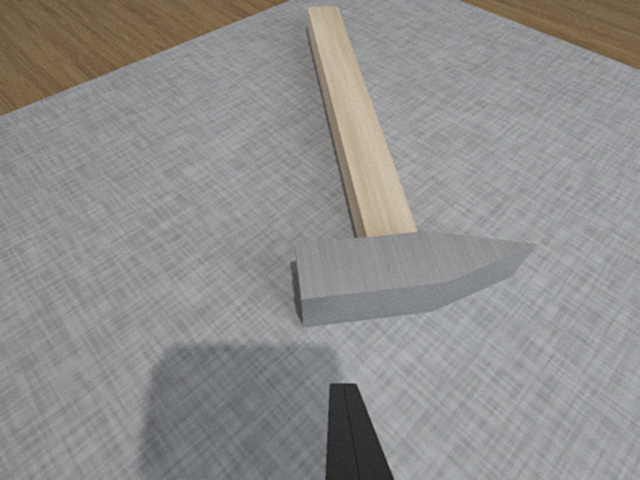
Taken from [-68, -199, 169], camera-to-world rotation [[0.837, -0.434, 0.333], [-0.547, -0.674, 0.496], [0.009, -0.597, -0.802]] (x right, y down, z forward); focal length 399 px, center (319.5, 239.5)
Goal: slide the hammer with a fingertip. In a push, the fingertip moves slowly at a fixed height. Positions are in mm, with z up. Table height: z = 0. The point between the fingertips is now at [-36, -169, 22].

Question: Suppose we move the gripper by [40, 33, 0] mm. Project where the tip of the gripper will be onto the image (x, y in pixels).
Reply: [374, 270]

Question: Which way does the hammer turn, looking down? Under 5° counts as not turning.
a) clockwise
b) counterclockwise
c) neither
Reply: c

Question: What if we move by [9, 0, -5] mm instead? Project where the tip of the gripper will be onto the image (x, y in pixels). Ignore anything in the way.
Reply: [360, 379]

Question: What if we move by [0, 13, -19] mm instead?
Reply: [322, 374]

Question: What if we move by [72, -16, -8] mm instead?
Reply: [505, 329]
